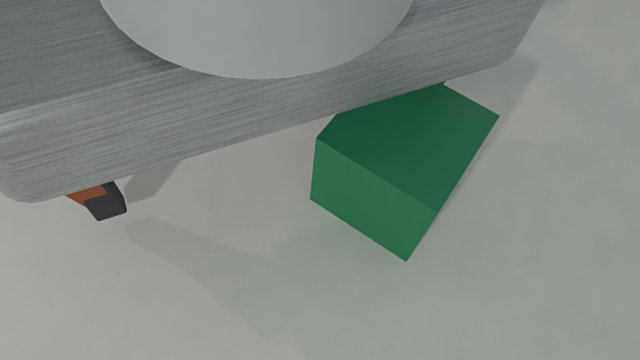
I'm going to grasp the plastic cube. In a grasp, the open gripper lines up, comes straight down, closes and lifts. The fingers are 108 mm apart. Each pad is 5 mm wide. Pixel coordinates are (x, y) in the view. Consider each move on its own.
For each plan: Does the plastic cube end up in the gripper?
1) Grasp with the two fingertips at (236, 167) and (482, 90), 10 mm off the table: No
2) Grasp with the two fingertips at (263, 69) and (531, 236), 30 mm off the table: Yes
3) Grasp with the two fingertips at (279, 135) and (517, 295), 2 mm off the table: Yes
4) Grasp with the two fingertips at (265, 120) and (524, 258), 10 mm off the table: Yes
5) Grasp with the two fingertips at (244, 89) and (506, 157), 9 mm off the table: No
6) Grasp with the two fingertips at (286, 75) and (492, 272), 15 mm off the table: Yes
